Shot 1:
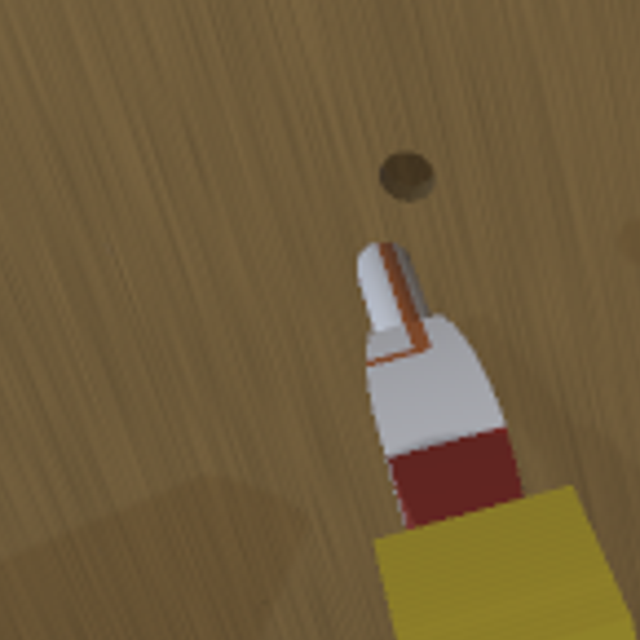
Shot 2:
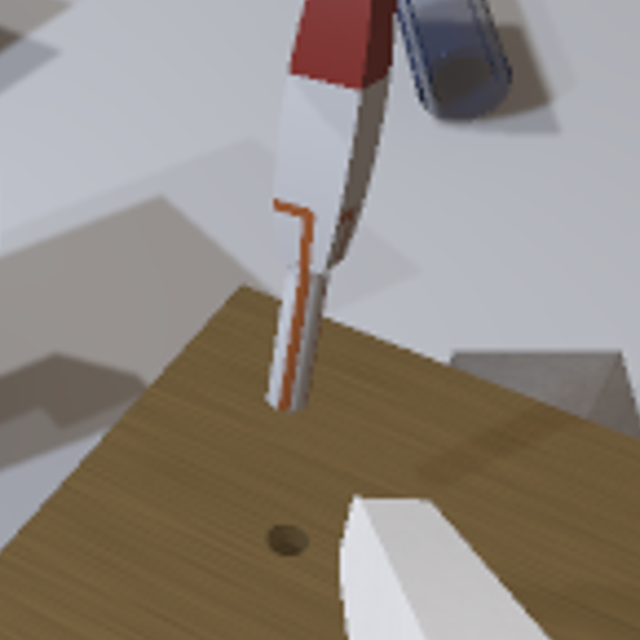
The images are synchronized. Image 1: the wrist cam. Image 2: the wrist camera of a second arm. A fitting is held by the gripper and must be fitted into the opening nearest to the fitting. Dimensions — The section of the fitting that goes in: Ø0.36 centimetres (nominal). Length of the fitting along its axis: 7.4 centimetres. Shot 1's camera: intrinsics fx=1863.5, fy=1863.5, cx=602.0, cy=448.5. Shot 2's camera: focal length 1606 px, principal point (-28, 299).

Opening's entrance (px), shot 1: (407, 177)
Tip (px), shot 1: (383, 266)
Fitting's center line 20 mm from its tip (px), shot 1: (428, 400)
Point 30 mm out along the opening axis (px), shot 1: (361, 402)
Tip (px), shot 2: (287, 402)
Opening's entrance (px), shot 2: (287, 540)
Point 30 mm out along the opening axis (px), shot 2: (319, 301)
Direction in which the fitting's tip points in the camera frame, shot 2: [-0.05, 0.90, 0.44]
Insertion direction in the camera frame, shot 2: [0.04, 0.77, 0.64]
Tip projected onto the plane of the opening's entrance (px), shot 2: (271, 528)
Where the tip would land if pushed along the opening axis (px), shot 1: (407, 152)
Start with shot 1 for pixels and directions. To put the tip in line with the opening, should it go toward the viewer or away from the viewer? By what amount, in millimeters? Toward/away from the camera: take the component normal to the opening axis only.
Away, 2 mm
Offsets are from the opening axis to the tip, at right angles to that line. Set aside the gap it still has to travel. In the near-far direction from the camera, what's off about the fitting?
It's too near the camera.
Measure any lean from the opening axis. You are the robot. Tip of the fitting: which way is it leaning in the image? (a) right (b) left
b
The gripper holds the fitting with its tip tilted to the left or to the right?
The tip is tilted to the left.
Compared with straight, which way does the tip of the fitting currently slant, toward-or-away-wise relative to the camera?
Away from the camera
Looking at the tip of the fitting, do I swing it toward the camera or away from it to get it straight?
Toward
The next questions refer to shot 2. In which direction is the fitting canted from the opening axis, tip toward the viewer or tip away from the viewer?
Toward
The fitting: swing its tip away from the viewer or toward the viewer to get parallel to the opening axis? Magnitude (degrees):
Away, 15°
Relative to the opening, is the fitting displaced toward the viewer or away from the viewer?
Away from the viewer
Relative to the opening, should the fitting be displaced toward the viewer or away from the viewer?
Toward the viewer
